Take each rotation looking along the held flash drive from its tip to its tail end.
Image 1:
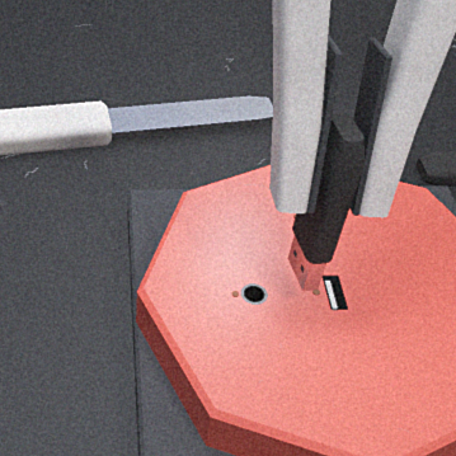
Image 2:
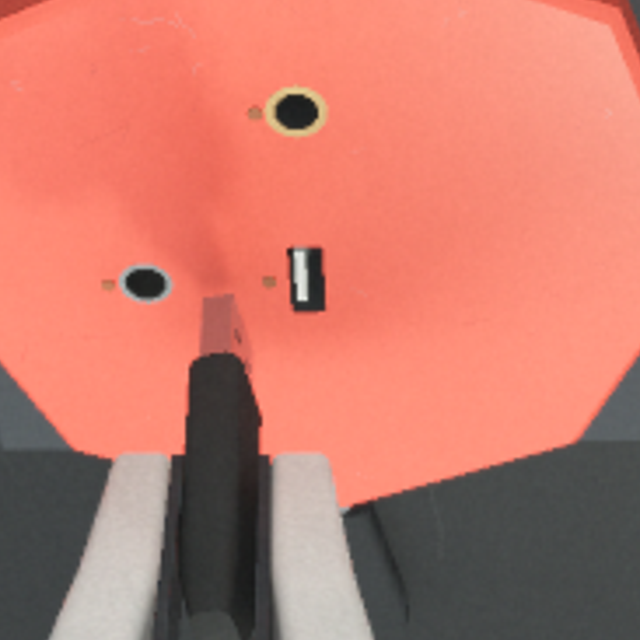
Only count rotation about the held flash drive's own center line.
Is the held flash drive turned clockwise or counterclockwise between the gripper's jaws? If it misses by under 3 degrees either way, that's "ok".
Clockwise
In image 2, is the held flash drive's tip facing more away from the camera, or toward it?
Away
